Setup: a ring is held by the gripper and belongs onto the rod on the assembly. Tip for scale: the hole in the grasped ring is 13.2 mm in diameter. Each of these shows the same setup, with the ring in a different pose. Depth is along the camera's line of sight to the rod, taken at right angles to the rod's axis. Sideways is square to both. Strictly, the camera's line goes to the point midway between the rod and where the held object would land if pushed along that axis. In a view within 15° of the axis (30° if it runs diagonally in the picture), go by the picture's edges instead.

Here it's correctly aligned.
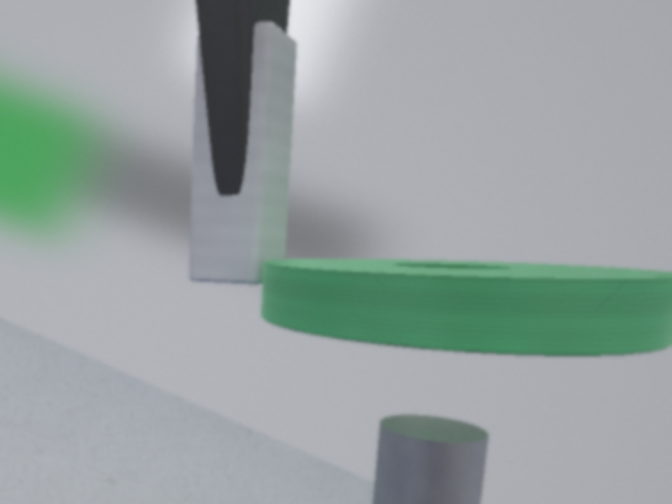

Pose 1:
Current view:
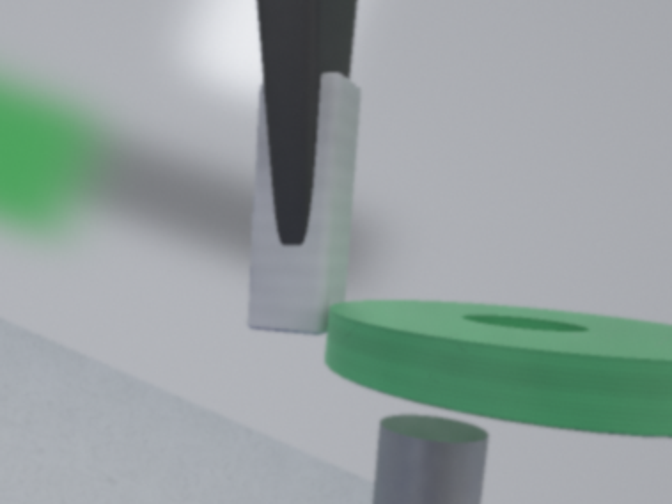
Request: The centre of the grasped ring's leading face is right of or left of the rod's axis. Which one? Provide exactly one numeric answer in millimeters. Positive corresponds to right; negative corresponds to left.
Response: 8.2
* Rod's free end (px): (432, 427)
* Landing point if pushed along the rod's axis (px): (506, 434)

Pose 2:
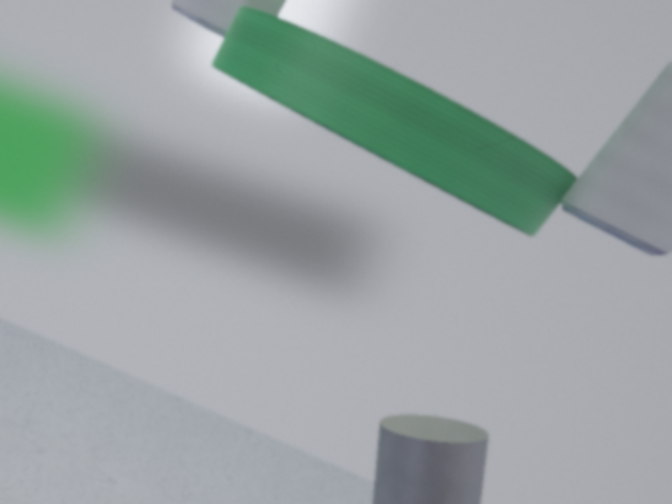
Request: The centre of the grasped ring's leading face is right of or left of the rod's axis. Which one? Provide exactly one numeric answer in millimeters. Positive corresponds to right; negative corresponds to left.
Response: -10.9
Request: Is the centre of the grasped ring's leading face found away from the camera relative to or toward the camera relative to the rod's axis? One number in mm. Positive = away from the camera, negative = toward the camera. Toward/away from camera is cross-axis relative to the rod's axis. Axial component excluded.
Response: 1.5
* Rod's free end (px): (432, 427)
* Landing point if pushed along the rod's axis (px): (344, 414)

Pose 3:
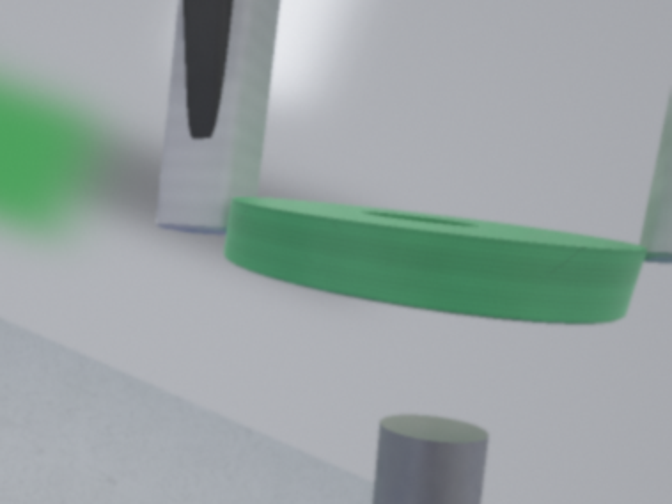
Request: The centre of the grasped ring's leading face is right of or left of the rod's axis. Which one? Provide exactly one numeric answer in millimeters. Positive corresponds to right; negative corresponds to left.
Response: -4.8
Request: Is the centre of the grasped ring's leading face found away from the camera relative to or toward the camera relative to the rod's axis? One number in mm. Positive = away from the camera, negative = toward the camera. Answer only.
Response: -2.3
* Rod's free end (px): (432, 427)
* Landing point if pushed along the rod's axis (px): (390, 427)

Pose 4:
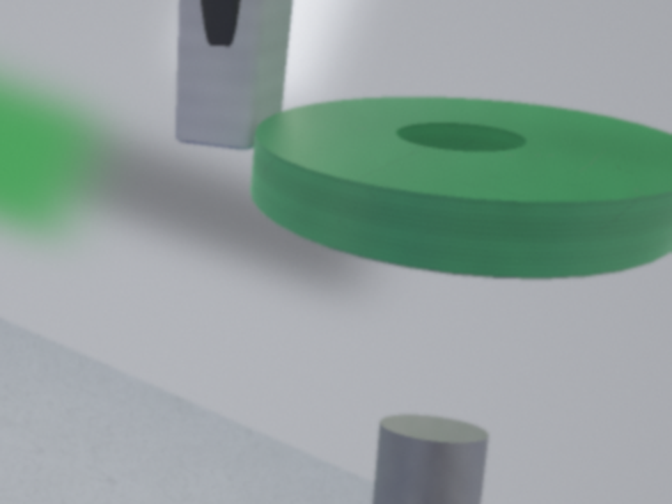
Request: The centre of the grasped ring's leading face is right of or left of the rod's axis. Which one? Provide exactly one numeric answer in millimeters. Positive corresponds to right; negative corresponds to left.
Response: -1.3
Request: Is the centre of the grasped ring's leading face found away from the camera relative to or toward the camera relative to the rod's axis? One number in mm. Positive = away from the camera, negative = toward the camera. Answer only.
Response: -3.6
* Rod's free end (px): (432, 427)
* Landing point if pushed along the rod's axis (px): (420, 433)

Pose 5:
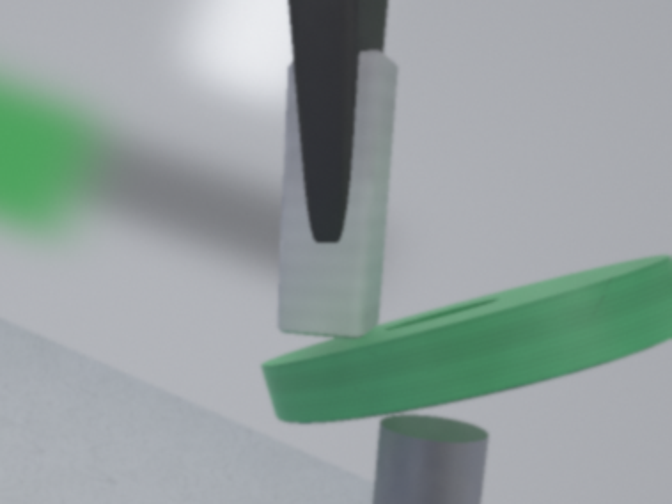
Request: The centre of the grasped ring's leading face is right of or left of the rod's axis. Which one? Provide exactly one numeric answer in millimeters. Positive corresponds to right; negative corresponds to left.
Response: 2.1
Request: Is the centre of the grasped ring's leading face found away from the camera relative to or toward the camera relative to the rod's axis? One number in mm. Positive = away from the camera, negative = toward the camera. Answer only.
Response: -2.1
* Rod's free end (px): (432, 427)
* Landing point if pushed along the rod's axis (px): (450, 434)
